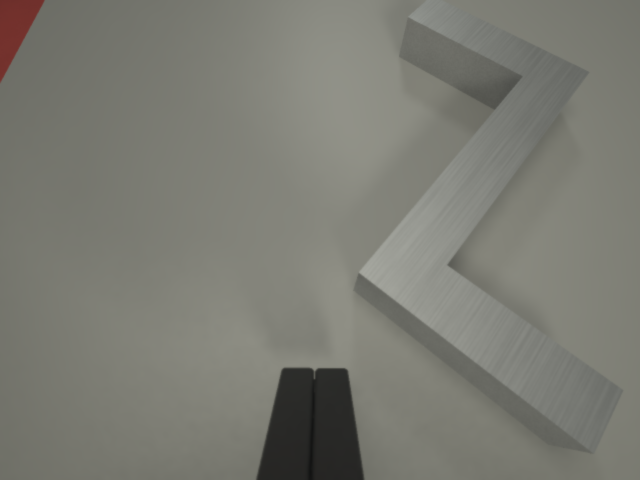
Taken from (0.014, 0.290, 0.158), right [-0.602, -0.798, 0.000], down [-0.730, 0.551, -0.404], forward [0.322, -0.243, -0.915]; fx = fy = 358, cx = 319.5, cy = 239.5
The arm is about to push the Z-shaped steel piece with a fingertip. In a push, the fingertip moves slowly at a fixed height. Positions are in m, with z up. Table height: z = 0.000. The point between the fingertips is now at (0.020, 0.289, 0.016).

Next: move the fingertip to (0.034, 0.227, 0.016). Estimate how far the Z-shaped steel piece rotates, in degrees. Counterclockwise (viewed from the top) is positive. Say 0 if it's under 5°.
0

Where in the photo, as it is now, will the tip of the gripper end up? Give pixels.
(410, 259)

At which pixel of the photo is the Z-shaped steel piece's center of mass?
(478, 174)
